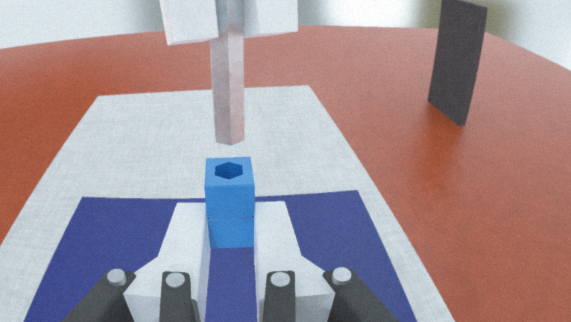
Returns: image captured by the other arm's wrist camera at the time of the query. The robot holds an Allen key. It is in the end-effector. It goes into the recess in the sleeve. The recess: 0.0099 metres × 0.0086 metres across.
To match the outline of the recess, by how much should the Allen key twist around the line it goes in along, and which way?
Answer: Clockwise, 5.4°.
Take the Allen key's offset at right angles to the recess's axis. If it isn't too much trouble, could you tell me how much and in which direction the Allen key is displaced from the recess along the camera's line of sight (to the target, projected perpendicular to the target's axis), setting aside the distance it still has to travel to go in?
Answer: 2 mm toward the camera
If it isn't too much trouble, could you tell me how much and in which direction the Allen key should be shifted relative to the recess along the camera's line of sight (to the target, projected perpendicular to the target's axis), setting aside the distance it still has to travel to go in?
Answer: 2 mm away from the camera
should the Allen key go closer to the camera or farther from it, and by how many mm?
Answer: farther from the camera, 2 mm
